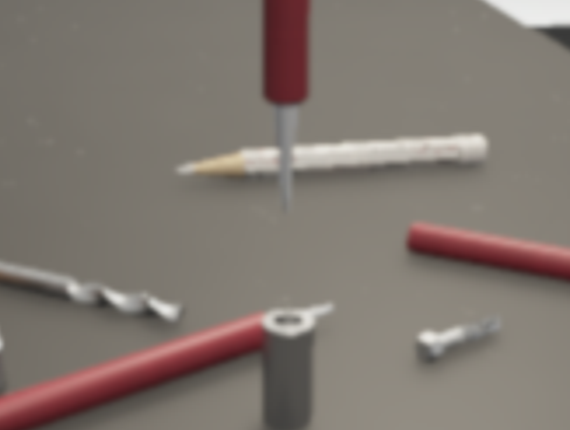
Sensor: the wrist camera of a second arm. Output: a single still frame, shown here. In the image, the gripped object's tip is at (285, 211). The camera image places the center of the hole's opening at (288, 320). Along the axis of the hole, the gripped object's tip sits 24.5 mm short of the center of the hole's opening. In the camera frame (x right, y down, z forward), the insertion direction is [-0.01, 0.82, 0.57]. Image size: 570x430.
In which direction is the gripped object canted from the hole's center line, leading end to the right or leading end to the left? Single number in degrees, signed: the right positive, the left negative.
0

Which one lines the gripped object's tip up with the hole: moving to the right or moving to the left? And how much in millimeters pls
0.8 mm right

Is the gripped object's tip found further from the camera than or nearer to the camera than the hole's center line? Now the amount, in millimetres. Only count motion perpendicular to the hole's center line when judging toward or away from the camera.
0.6 mm nearer

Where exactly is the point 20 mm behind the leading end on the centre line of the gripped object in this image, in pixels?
(285, 111)

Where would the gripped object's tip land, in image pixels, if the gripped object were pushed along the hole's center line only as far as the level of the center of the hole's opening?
(284, 321)

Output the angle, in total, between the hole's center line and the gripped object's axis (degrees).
0
